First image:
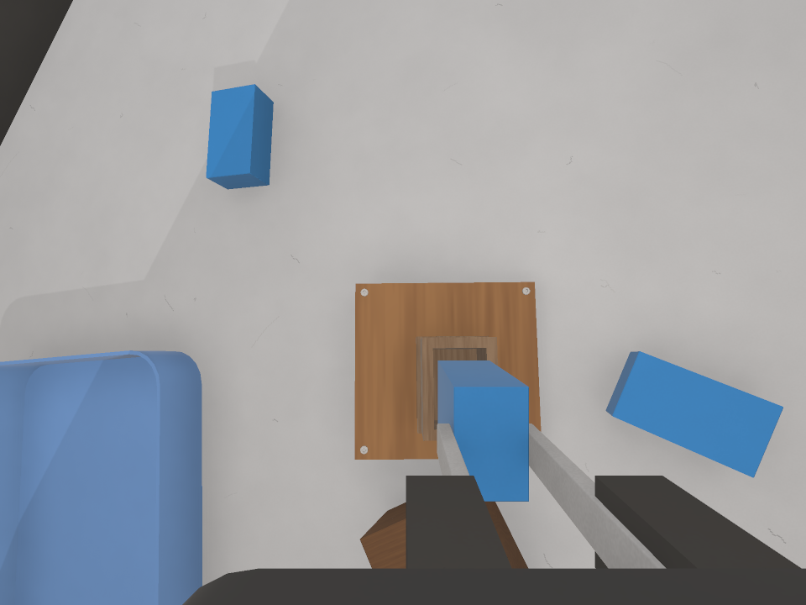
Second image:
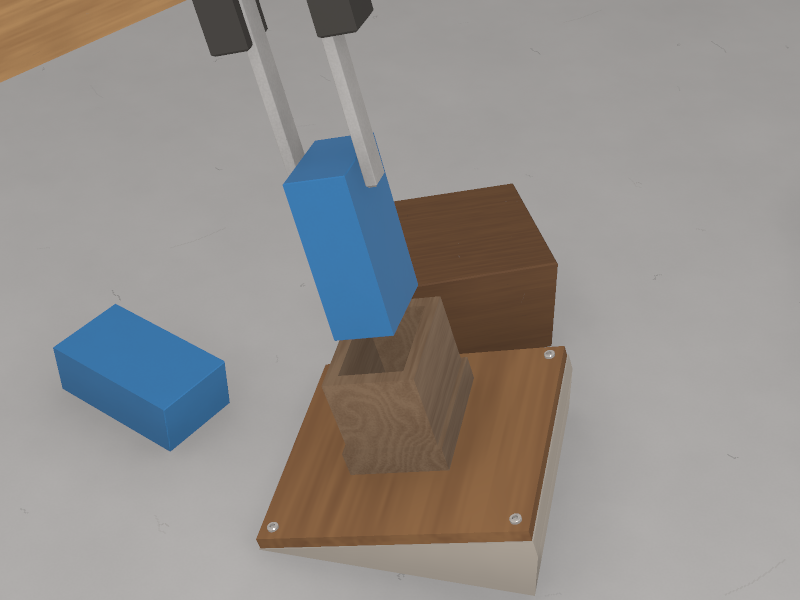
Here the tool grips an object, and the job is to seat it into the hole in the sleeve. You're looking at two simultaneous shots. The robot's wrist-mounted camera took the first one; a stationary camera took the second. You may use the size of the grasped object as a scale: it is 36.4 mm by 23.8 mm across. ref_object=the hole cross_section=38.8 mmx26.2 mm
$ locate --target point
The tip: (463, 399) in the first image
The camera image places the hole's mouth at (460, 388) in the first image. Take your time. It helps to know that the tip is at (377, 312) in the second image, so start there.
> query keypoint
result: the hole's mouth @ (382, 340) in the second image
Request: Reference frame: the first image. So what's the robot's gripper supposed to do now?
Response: Tilt the object's back end 7° toward the top of the picture, pivoting on its tip. Shift the object 4.6 mm toward the top of the picture. Then push it straight in.
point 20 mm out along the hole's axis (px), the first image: (466, 391)
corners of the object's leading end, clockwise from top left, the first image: (437, 360), (489, 360), (489, 439), (437, 439)
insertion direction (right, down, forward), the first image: [0.01, 0.12, 0.99]
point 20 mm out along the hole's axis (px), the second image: (367, 299)
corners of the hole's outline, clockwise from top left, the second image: (362, 311), (424, 305), (403, 371), (337, 376)
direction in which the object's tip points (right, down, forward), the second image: [0.26, 0.85, 0.46]
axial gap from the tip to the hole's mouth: 9.7 mm
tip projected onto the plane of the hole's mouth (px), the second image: (384, 332)
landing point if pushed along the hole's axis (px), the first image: (461, 398)
